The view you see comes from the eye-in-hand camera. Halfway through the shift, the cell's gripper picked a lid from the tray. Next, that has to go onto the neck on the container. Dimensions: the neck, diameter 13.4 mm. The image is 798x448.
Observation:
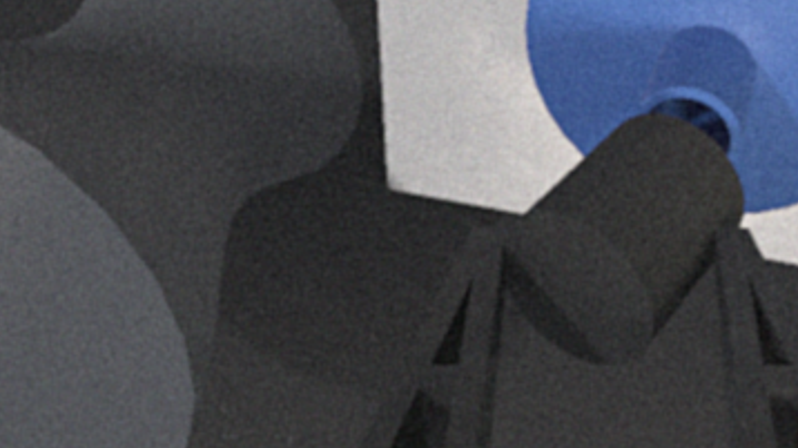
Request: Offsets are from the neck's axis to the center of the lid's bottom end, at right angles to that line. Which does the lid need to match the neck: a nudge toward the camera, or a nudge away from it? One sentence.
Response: It needs a nudge toward the camera.

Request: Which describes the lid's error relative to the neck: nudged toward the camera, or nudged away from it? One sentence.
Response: It's nudged away from the camera.

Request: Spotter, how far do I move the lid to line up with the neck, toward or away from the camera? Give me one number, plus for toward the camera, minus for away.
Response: +0.7 mm

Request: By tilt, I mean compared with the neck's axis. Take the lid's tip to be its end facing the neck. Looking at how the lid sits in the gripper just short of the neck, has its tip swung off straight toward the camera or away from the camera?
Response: Its tip has swung 6° toward the camera.

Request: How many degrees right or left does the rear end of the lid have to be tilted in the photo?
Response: 17° right.

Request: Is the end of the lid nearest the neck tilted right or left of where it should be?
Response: right
